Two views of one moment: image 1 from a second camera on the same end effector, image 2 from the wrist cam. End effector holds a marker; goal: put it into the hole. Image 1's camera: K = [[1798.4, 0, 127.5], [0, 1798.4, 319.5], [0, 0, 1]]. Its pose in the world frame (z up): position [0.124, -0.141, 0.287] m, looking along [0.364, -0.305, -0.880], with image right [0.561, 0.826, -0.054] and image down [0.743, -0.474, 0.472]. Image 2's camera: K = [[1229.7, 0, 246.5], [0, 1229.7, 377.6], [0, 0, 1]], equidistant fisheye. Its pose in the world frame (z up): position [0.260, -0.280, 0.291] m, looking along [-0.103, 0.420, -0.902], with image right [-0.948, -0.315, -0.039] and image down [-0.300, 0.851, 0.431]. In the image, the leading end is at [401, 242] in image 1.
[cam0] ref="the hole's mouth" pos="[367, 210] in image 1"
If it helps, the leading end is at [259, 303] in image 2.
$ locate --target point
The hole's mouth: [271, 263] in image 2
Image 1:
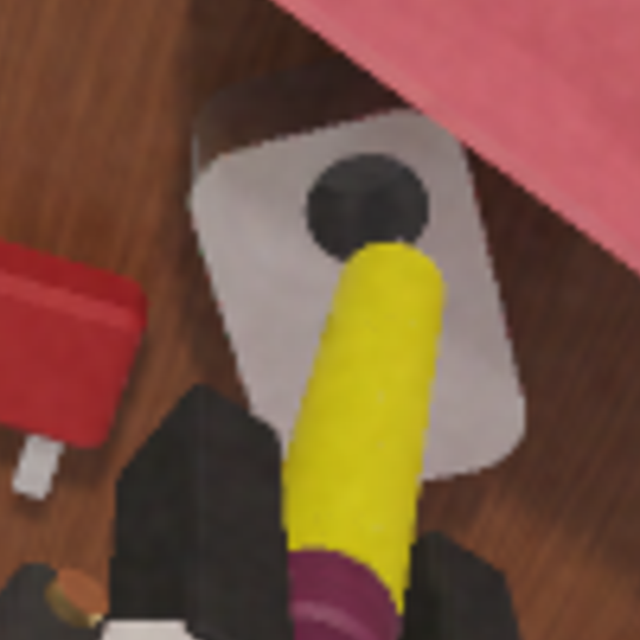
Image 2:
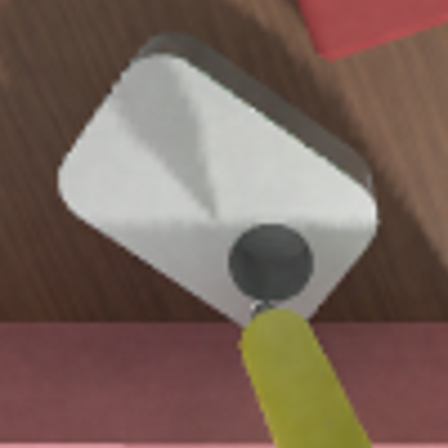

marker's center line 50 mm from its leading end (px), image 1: [372, 373]
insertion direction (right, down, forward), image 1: [0.05, -0.47, 0.88]
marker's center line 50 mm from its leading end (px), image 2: [303, 404]
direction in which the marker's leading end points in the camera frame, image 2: [-0.15, -0.42, 0.89]
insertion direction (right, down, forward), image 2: [0.04, -0.43, 0.90]
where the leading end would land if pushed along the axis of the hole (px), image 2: [261, 278]
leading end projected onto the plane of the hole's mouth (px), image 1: [394, 201]

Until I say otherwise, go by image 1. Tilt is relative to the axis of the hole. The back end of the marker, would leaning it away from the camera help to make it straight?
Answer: Yes

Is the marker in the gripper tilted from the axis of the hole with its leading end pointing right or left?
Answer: right

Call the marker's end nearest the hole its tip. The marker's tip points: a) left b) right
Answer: b

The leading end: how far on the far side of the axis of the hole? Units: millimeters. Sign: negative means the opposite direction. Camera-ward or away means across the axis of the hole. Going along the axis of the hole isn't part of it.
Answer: -0.7

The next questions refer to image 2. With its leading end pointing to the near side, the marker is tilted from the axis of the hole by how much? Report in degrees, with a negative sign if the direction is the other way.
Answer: -1
